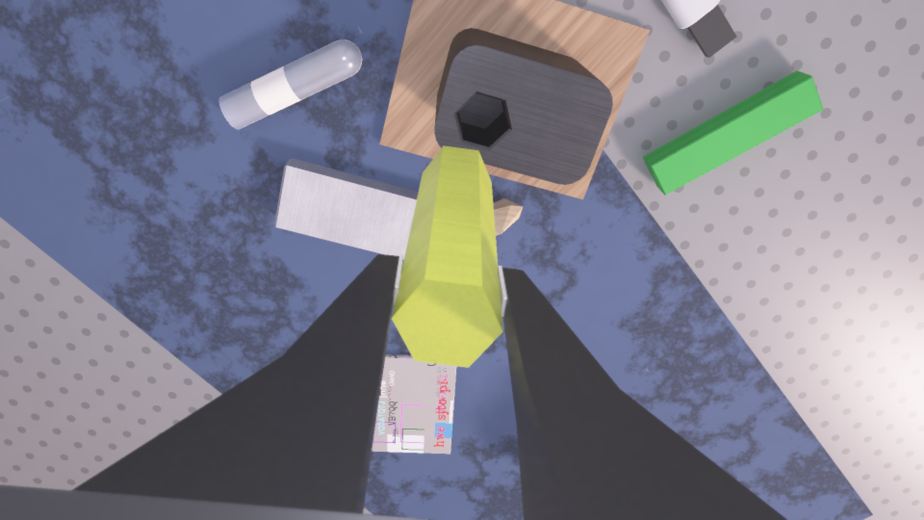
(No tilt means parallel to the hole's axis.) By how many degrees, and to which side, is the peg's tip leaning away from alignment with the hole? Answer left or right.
2 degrees, right

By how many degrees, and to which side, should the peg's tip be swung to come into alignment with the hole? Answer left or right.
2 degrees, left

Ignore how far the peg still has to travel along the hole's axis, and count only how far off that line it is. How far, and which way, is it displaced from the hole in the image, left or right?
10 mm left

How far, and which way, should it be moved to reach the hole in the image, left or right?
10 mm right

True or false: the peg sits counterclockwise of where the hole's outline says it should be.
True.

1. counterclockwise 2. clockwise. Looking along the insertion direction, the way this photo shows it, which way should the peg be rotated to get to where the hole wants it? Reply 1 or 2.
2

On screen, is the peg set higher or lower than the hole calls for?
lower

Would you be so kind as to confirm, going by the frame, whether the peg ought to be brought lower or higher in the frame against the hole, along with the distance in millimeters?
Higher, 3 mm

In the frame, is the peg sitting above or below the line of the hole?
Below
